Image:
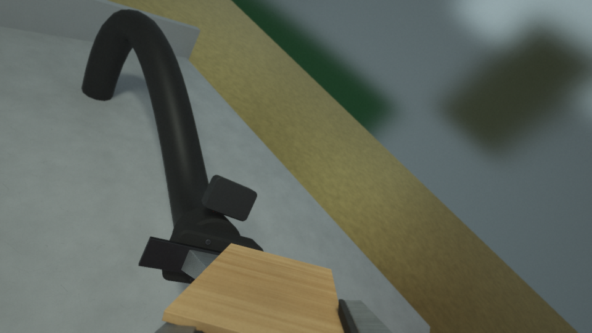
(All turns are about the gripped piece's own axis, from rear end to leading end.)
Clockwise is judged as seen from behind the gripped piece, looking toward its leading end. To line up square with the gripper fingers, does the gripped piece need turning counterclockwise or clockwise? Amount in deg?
11° counterclockwise
